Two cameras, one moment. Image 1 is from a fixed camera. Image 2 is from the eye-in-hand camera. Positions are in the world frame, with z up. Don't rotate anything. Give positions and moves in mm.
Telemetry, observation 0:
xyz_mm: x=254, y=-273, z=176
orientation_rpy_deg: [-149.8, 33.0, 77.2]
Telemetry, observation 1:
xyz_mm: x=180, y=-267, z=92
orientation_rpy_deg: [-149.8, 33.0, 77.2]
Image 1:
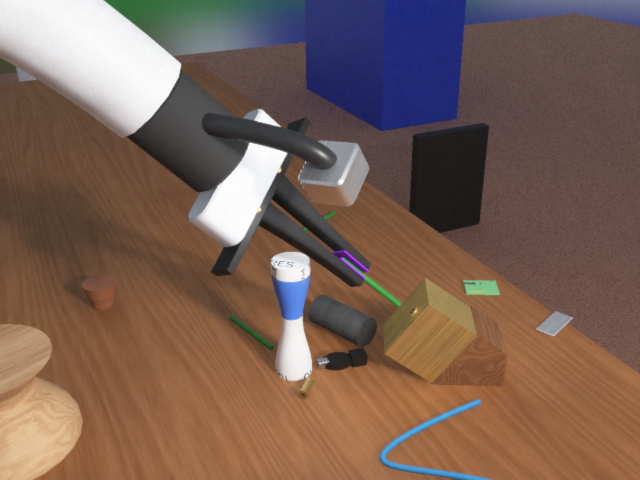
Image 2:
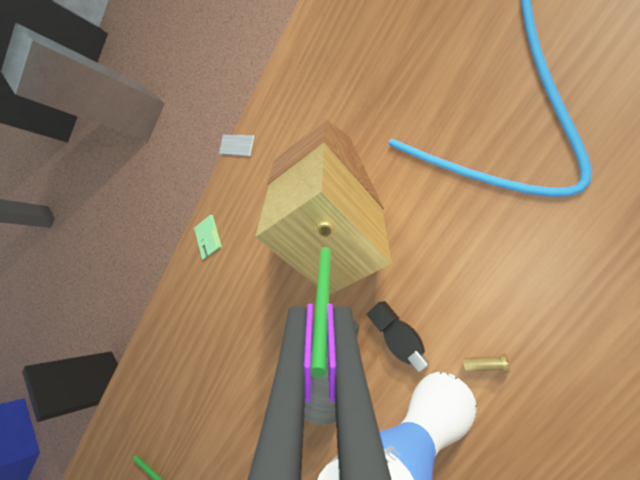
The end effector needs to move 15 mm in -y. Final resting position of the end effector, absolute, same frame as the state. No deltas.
x=180, y=-282, z=92
